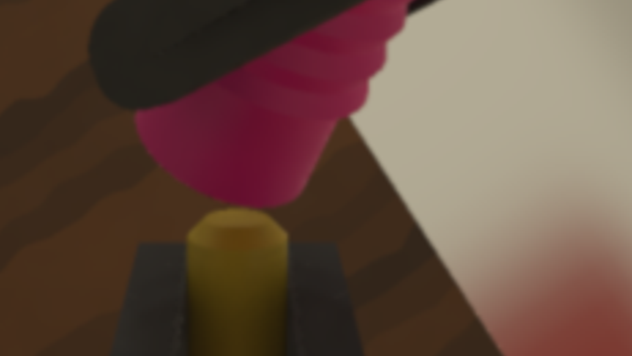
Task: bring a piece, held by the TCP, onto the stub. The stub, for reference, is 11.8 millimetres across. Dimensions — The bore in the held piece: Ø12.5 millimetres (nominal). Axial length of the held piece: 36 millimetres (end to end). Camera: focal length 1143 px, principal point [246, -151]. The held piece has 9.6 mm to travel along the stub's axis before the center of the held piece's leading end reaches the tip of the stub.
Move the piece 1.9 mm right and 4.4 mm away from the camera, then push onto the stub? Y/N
No. Tilt the piece's rear end 21.6° left and 22.6° away from the camera, pivoting on its leading end. Then make that move, and slide it straight on.
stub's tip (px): [237, 218]
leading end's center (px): [221, 145]
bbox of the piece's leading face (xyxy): [134, 88, 304, 209]
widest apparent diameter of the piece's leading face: 183 px
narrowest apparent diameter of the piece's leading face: 99 px
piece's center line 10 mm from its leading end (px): [253, 74]
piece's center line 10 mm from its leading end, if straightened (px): [221, 58]
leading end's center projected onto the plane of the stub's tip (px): [220, 229]
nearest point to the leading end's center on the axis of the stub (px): [237, 137]
